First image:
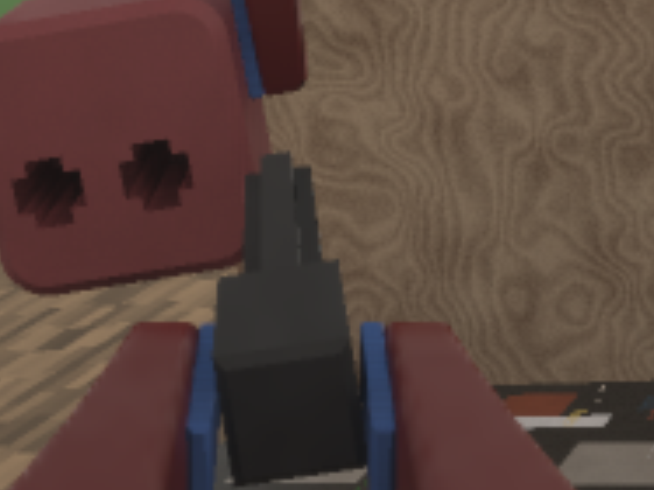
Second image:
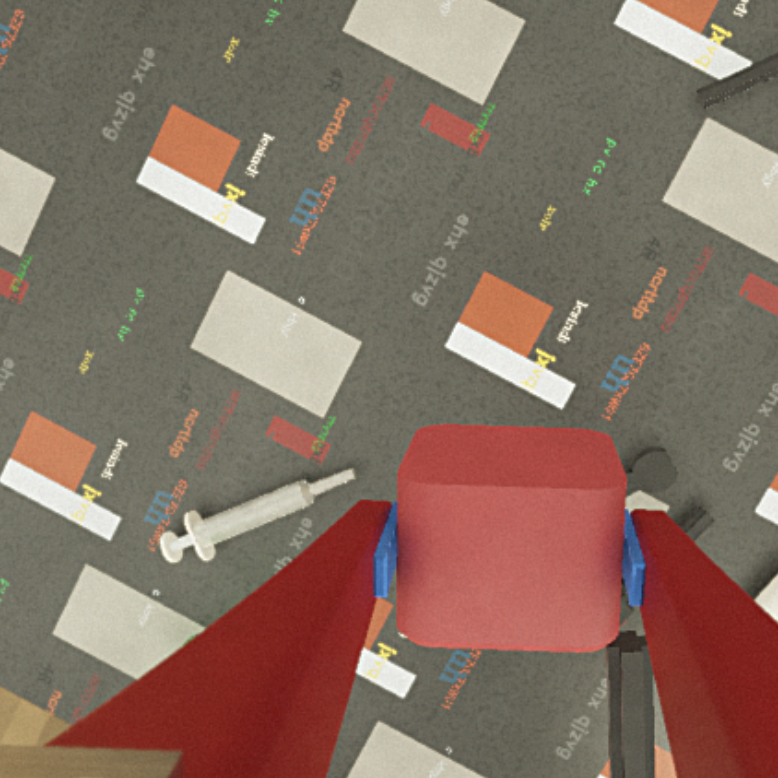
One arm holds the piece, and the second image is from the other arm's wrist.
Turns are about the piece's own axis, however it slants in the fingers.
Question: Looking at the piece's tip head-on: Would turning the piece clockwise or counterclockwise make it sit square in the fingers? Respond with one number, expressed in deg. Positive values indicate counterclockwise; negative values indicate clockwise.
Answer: 8
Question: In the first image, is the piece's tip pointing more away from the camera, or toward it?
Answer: away
